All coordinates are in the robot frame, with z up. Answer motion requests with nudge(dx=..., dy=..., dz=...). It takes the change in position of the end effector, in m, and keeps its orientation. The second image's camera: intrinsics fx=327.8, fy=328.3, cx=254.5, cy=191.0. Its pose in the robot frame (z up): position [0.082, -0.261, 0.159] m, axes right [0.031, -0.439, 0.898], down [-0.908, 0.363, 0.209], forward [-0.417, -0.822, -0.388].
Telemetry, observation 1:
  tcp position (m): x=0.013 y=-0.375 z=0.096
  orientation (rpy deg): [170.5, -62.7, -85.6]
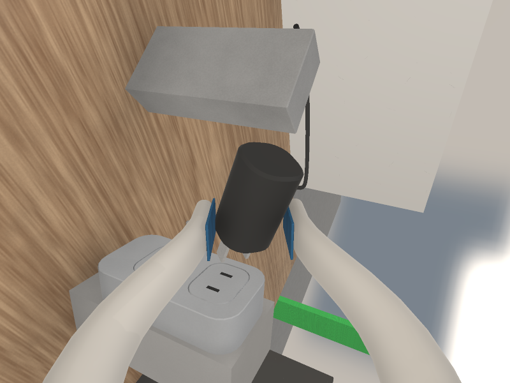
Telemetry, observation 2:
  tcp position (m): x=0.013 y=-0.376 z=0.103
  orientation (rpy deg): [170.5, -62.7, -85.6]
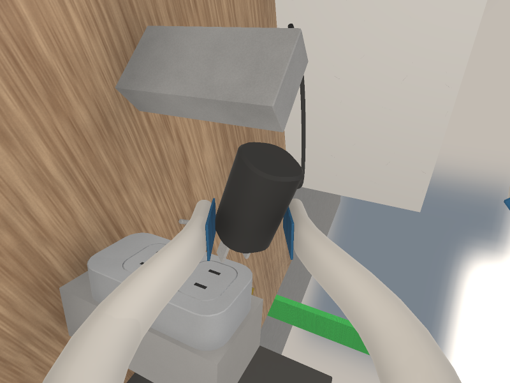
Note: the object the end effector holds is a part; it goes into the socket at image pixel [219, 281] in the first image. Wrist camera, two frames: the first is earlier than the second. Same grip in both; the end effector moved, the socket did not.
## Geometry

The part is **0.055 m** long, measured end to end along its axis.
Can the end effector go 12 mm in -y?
nudge(dx=0.000, dy=-0.012, dz=0.000)
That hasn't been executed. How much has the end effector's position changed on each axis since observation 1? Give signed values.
x=0.000 y=-0.001 z=0.007
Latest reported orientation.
[170.5, -62.7, -85.6]
